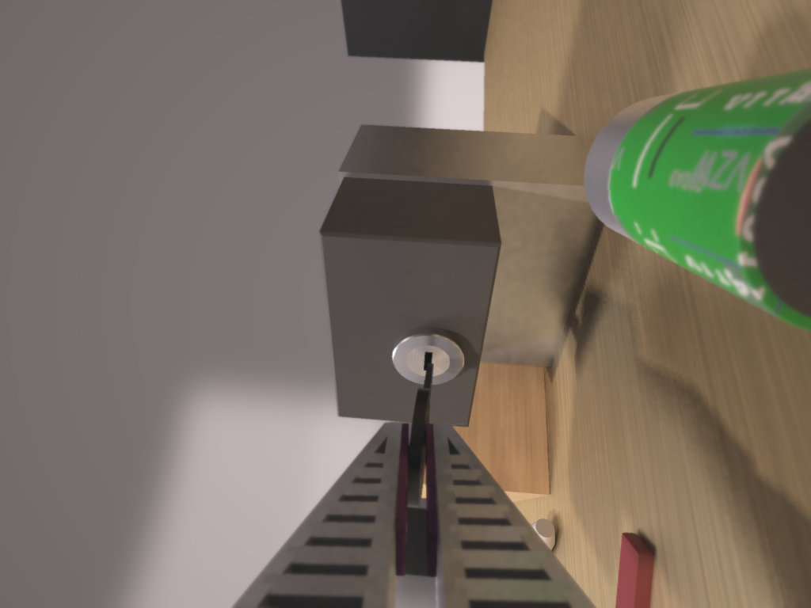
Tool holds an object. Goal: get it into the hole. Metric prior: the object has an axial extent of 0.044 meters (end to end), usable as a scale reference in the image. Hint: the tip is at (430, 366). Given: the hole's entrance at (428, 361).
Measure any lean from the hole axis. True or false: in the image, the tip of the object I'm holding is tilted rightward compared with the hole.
True
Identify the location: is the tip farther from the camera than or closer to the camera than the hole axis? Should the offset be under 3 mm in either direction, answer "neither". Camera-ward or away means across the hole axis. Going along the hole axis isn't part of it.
neither
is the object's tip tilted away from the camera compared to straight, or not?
yes
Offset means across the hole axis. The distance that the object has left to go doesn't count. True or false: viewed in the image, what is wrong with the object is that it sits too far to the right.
True
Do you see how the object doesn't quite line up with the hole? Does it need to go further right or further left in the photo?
It needs to go further left.
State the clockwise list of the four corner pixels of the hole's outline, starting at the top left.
(424, 351), (432, 352), (431, 370), (423, 370)
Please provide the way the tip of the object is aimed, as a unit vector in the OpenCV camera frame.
[0.13, -0.52, 0.84]
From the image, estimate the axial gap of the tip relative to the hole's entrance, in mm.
2.1
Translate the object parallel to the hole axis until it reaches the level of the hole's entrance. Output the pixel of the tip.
(430, 361)
